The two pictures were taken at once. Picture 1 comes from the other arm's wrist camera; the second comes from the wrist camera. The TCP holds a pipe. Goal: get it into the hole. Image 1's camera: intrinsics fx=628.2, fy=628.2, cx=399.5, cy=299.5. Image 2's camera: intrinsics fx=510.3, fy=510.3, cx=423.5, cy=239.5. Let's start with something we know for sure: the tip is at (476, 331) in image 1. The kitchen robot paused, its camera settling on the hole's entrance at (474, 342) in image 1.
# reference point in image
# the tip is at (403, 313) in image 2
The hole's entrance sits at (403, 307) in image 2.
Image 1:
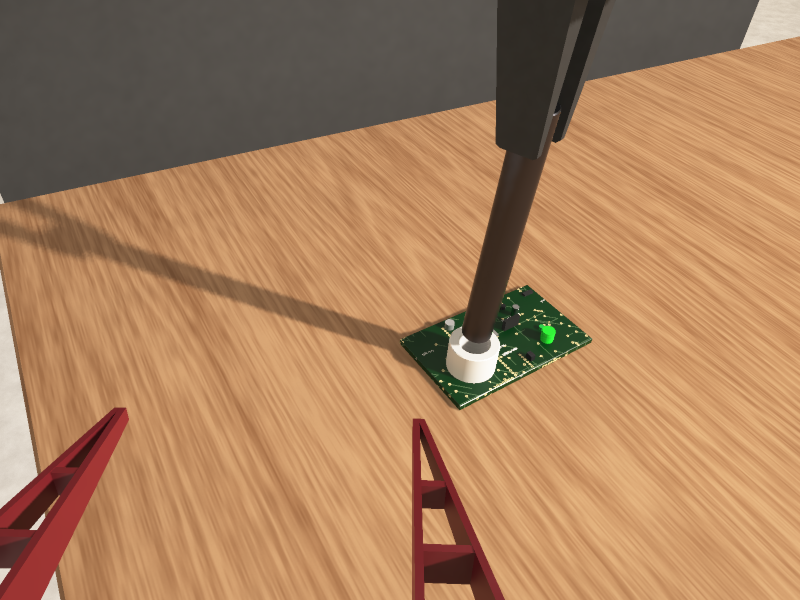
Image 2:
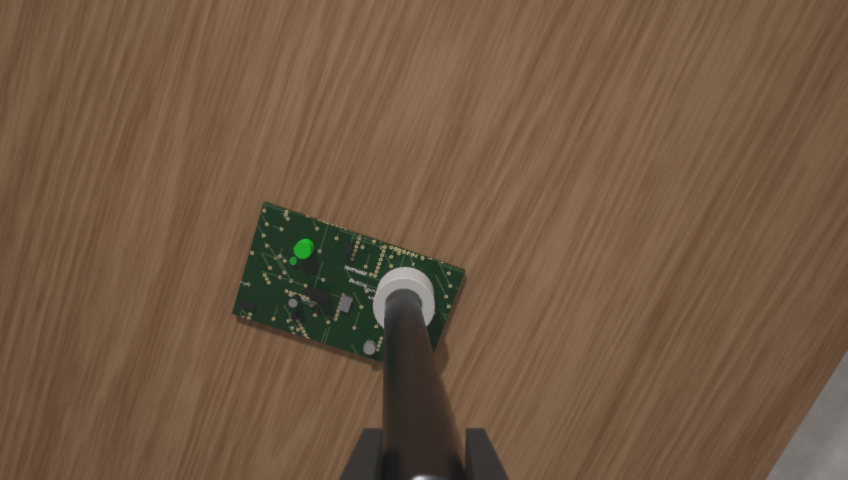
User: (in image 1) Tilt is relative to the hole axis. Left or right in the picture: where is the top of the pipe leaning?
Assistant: Right
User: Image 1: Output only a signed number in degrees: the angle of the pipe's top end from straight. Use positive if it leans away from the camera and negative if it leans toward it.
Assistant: -6
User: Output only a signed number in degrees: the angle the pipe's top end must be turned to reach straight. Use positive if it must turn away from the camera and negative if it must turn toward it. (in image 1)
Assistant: 6
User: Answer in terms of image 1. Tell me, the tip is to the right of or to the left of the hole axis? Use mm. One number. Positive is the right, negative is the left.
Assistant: 0.0
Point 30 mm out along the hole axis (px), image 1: (482, 298)
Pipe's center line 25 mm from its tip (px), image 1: (486, 297)
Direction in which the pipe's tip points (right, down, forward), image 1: [-0.09, 0.67, 0.74]
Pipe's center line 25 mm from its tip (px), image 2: (405, 332)
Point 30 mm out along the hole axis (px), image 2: (400, 335)
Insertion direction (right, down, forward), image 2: [0.00, -0.21, 0.98]
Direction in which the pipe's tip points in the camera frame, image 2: [-0.07, -0.12, 0.99]
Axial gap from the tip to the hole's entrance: 7.9 mm
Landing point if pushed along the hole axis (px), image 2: (403, 307)
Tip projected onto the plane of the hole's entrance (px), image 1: (474, 342)
